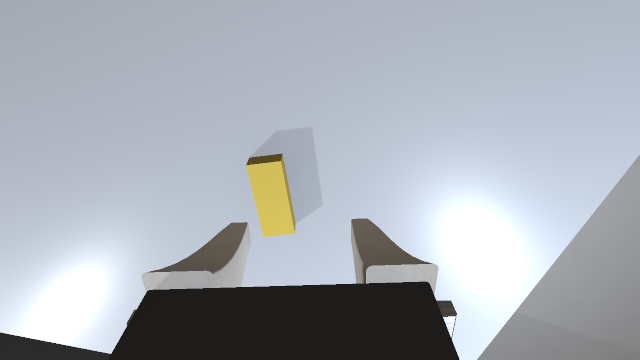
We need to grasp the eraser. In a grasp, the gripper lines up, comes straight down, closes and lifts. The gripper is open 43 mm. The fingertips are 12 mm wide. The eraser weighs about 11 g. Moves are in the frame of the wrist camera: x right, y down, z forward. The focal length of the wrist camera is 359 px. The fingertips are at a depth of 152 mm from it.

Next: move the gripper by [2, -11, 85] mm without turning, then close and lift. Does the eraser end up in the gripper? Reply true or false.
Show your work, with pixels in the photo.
Open fingertips: [278, 197] and [342, 195]
Their height above the table: 7 mm
Way in: a finger hits the eraser at [276, 195].
Answer: false

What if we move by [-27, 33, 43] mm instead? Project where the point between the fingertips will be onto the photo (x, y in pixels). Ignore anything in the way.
[254, 281]

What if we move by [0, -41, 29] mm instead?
[303, 141]

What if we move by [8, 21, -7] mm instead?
[320, 284]

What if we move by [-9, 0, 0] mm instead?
[278, 231]
